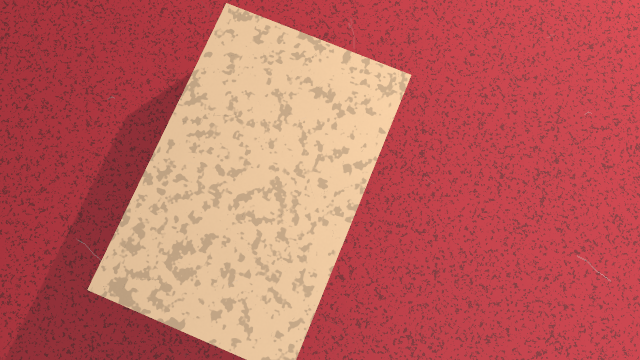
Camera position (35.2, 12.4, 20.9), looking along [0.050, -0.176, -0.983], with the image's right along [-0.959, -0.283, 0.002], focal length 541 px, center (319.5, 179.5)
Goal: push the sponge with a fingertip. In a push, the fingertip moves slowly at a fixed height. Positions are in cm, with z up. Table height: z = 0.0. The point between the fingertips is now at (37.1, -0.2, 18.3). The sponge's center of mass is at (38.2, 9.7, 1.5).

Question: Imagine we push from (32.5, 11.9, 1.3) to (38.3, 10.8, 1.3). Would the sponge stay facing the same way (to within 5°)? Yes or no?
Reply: No
